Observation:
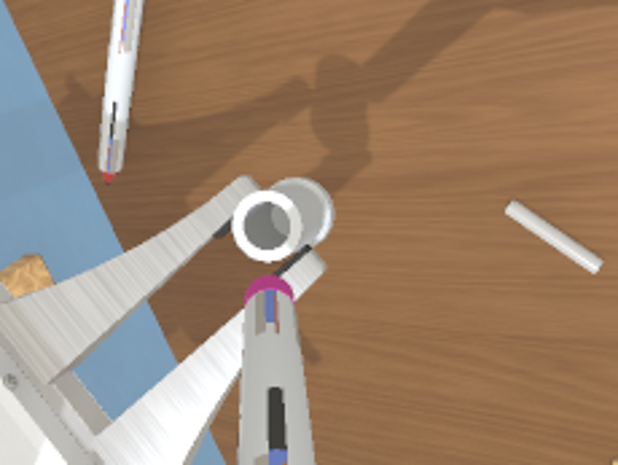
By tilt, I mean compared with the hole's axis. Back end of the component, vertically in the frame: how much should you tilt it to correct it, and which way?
7°, up
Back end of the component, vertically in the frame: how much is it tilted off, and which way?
7°, down
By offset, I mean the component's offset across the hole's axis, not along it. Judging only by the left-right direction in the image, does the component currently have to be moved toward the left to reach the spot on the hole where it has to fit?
Yes
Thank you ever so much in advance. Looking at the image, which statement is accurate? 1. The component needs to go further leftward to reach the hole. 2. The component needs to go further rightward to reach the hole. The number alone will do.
1
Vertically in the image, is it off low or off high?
Low
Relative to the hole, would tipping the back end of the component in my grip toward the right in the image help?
No
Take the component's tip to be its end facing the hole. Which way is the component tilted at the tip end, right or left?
Left
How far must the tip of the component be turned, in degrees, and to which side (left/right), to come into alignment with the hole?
14 degrees, right
